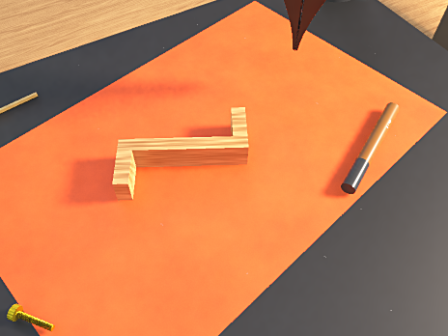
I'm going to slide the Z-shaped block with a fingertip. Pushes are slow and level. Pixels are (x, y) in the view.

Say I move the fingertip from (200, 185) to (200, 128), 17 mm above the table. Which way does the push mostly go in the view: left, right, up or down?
up

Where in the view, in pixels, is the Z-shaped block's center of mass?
(183, 152)

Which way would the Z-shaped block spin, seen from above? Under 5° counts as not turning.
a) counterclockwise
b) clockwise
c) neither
a
